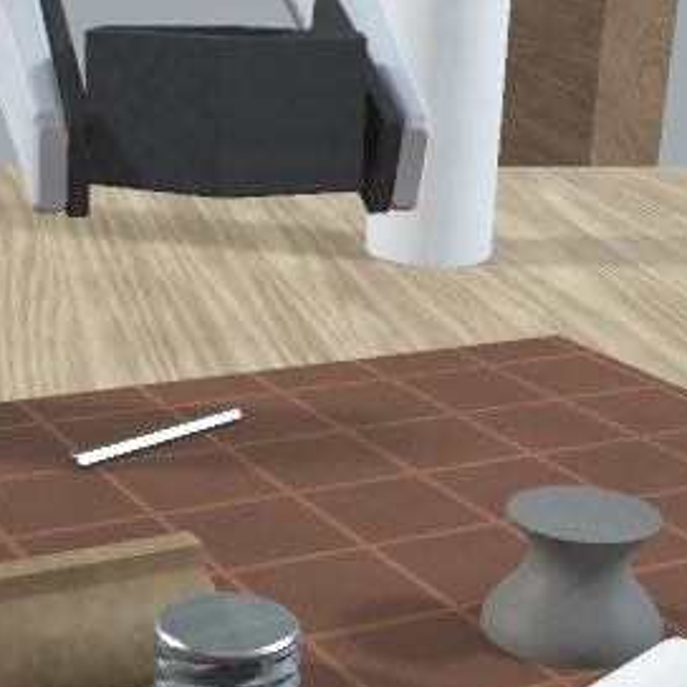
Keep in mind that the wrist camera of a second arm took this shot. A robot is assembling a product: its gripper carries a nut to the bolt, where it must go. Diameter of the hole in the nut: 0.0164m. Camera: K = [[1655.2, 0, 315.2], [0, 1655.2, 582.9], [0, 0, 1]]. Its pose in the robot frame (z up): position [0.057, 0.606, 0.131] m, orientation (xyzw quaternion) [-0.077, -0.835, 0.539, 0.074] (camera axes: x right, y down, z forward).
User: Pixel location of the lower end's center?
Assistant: (228, 178)

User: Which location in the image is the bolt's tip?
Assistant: (227, 621)

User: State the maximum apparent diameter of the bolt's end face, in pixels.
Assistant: 136

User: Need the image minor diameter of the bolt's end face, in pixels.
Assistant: 58

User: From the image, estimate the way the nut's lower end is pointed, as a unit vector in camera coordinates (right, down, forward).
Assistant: [-0.03, 0.93, 0.36]

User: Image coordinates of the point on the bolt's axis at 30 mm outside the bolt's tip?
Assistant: (233, 345)

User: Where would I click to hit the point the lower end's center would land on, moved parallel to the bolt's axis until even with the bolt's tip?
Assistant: (219, 600)

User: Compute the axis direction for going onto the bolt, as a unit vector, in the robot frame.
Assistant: [0.00, 0.00, -1.00]

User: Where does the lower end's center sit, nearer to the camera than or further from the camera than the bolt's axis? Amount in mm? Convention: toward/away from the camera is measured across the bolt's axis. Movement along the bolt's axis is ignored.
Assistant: 5 mm further

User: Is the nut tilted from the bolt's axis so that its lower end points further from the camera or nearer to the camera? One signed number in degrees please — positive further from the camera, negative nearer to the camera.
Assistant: -3

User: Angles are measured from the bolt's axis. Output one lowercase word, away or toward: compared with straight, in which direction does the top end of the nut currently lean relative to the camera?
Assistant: away

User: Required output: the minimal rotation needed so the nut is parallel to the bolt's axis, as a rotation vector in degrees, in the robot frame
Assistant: [-3, 0, 0]
